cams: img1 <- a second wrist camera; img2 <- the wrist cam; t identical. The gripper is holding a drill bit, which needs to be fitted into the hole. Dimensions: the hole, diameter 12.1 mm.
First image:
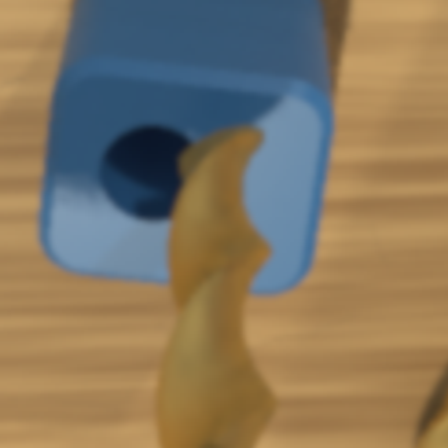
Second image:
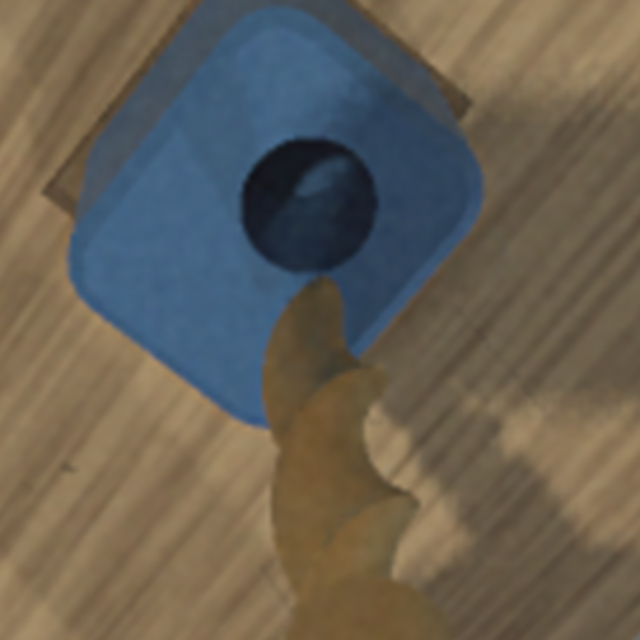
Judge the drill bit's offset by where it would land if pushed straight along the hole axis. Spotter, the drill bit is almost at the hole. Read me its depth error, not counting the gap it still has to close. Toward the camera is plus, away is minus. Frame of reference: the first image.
+6.1 mm

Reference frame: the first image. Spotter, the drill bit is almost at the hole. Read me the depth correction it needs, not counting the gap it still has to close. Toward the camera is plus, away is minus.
-6.1 mm

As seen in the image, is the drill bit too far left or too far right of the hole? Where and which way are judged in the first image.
Too far right

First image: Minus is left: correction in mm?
-7.5 mm

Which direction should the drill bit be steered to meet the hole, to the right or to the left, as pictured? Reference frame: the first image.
It should be steered to the left.
